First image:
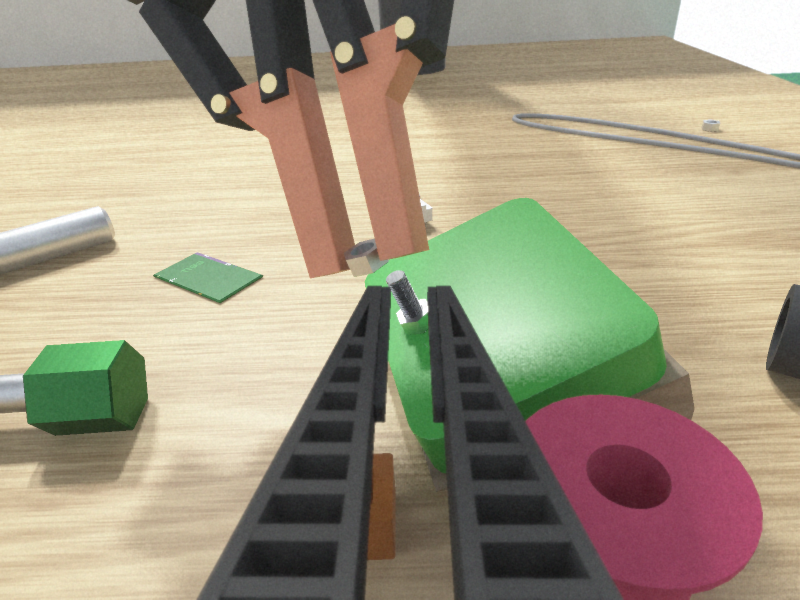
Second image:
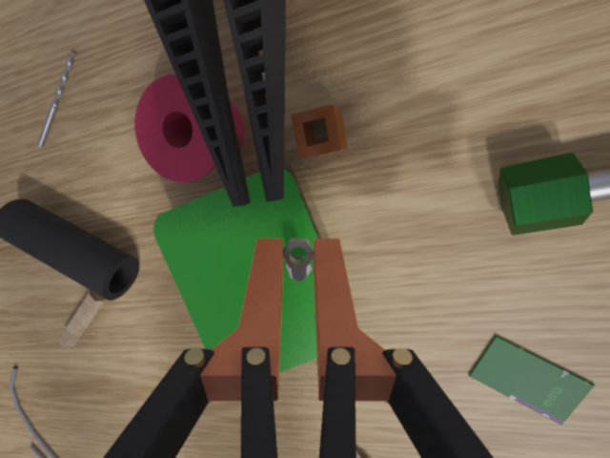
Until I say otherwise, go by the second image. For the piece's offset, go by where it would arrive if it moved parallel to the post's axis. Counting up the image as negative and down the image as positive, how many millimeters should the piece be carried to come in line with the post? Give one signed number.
+11.2 mm
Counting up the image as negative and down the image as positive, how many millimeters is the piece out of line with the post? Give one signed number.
-11.2 mm
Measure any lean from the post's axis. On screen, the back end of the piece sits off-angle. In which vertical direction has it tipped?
Down
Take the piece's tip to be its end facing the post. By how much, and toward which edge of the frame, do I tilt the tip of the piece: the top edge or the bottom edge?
9° toward the bottom edge
